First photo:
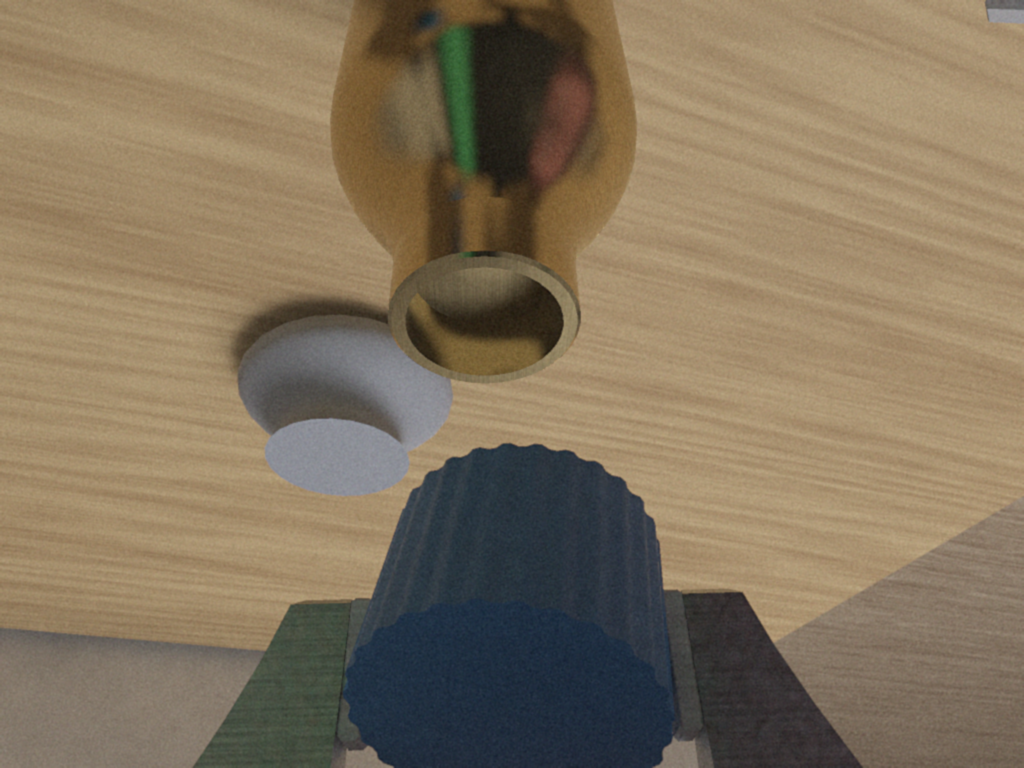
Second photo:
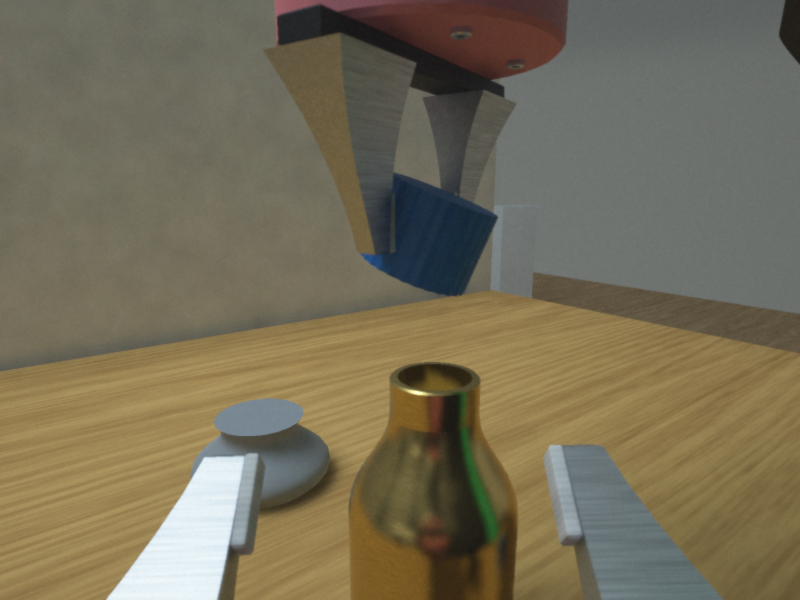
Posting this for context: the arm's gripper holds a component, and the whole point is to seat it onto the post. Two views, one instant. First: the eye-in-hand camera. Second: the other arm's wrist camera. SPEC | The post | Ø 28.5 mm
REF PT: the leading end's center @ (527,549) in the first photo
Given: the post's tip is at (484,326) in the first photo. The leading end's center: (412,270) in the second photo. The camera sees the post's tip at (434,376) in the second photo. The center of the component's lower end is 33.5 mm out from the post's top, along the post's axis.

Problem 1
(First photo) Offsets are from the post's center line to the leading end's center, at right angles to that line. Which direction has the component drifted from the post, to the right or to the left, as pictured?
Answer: It has drifted to the right.
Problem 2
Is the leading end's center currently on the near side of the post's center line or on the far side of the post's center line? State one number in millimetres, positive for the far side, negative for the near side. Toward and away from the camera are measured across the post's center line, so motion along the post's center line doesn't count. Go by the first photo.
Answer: 5.3
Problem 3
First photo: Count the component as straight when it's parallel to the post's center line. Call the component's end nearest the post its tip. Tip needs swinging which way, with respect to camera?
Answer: Toward the camera.
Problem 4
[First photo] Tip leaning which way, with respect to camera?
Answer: Away from the camera.
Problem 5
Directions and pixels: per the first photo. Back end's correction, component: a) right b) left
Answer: a
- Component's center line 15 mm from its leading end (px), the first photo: (514,645)
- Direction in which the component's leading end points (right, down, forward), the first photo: [0.11, -0.51, 0.85]
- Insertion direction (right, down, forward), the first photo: [-0.02, -0.79, 0.62]
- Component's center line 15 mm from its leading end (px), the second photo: (431,223)
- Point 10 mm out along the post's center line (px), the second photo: (435,345)
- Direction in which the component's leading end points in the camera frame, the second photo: [-0.37, 0.88, 0.30]
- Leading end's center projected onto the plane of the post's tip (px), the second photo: (411,377)
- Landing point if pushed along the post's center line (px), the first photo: (519,348)
